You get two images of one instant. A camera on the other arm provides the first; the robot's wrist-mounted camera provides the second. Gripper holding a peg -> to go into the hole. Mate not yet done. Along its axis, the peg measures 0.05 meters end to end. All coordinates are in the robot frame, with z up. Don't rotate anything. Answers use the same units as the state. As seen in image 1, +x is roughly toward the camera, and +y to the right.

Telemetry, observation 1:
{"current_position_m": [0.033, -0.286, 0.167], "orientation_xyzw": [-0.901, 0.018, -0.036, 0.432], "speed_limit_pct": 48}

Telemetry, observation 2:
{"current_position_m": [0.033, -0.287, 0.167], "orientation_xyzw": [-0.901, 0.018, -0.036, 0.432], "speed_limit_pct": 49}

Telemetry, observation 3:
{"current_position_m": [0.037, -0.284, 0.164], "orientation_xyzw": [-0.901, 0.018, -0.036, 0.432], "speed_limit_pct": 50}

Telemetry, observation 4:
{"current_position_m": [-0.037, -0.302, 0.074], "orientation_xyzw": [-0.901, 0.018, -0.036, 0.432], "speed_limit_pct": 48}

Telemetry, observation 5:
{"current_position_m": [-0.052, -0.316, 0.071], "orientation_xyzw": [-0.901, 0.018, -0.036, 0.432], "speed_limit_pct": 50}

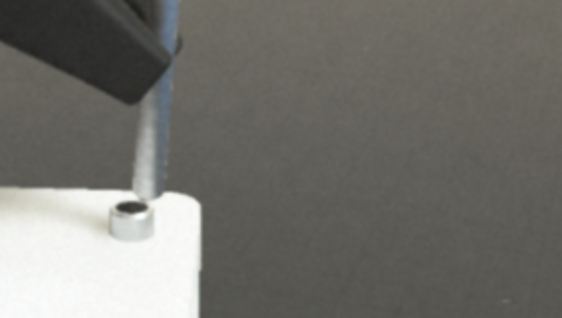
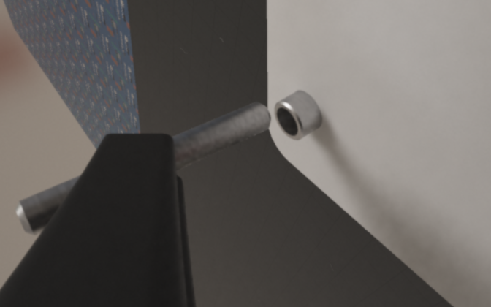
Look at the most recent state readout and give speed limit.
50%
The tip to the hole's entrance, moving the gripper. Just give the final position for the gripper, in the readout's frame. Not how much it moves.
[-0.054, -0.319, 0.068]
